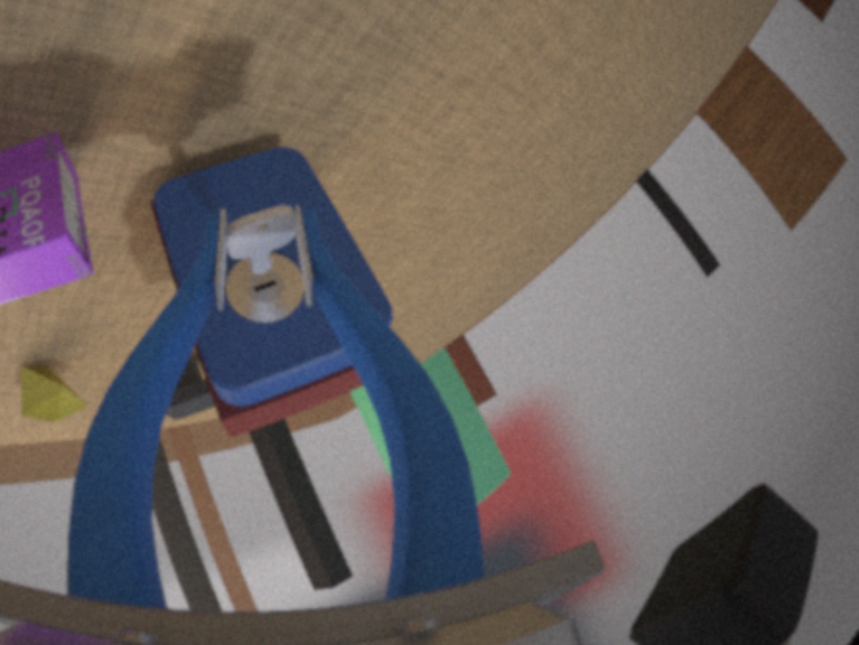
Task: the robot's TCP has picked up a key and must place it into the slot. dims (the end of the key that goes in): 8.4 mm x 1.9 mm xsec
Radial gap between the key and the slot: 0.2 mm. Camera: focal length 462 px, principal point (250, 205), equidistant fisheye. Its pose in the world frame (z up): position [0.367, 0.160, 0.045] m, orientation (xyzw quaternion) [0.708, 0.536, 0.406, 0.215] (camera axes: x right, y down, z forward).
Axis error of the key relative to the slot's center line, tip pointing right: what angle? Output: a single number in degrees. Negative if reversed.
0

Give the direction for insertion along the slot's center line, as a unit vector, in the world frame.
[1.00, -0.05, 0.00]

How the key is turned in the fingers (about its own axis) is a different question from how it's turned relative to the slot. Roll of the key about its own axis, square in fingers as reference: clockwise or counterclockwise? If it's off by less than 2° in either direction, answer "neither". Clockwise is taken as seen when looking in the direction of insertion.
Counterclockwise

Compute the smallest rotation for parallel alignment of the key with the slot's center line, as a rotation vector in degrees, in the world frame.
[0, -6, -2]

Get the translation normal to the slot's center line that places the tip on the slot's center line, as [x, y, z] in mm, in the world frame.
[0.0, 0.0, 2.0]

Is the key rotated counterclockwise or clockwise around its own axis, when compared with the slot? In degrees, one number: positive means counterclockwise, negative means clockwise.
-2

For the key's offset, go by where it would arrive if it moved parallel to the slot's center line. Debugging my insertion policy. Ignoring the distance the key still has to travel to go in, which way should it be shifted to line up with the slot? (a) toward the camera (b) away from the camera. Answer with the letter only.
a

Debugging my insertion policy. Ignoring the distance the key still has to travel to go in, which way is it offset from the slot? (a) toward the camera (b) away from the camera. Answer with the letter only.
b

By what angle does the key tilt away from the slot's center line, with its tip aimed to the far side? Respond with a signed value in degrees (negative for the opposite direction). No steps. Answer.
6

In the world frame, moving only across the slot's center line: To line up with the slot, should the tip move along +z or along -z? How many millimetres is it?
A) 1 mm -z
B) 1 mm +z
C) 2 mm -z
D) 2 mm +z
D
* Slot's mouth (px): (265, 286)
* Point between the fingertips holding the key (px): (260, 220)
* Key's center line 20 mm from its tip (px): (261, 247)
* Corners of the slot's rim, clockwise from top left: (253, 287), (274, 279), (276, 284), (255, 292)
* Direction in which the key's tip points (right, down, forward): [0.04, 0.52, 0.86]
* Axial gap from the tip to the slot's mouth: 9 mm
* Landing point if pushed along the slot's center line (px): (263, 281)
